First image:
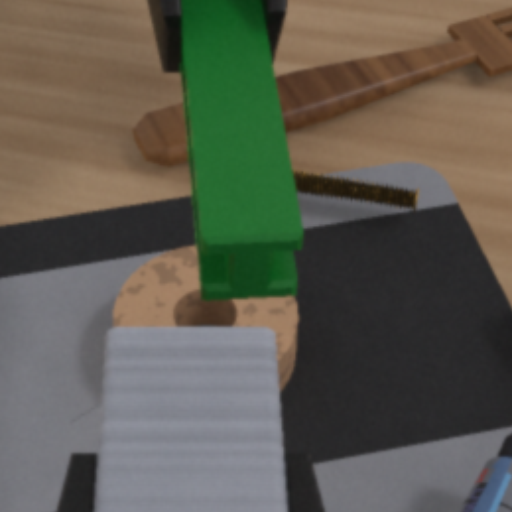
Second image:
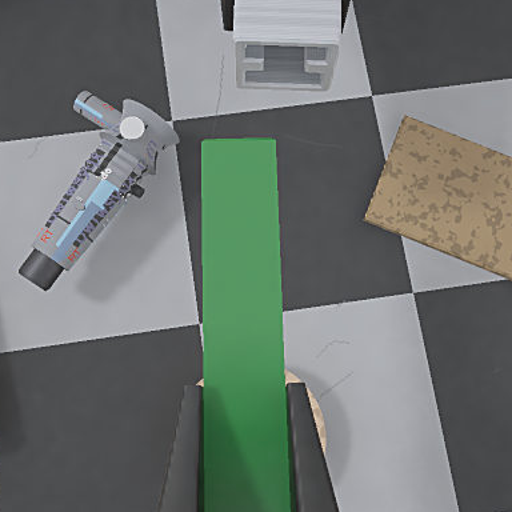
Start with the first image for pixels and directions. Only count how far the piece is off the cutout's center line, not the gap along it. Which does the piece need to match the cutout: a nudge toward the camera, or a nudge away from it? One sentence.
It needs a nudge toward the camera.

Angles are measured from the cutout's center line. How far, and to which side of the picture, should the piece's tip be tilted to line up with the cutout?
3.7° to the left

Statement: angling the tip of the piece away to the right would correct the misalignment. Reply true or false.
false

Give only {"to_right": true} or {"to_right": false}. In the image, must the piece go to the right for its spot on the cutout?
{"to_right": false}

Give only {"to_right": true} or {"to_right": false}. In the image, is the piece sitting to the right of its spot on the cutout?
{"to_right": true}
